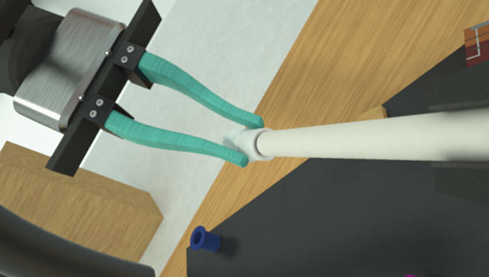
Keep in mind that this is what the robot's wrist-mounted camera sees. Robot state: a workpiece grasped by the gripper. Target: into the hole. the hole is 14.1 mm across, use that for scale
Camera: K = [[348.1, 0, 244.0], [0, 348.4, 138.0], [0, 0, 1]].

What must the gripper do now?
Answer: Move the workpiece 5.7 mm to the far side. Then guide it straight in.

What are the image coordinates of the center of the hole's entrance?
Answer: [266, 144]

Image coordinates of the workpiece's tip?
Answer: [267, 143]

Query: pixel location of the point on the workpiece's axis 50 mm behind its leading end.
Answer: [325, 141]

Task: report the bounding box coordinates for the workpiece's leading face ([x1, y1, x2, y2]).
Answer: [256, 131, 278, 156]

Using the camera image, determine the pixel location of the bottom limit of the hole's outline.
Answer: [267, 156]

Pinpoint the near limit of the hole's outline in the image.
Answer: [255, 144]

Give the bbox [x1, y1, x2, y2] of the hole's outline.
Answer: [255, 132, 277, 156]

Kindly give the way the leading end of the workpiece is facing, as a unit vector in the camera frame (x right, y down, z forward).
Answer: [-0.42, 0.03, 0.91]

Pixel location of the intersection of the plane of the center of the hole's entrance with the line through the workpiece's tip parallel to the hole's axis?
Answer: [257, 144]

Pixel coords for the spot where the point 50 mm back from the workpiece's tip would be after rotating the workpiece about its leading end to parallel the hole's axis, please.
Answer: [325, 141]
